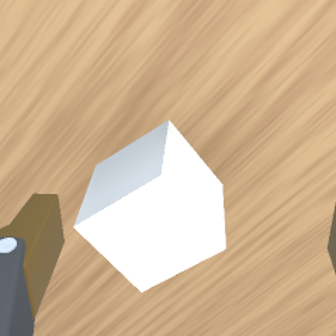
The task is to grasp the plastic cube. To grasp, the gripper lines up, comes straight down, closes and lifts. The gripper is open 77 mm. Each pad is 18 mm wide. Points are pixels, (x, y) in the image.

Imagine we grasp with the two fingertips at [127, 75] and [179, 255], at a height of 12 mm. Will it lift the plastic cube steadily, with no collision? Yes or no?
Yes
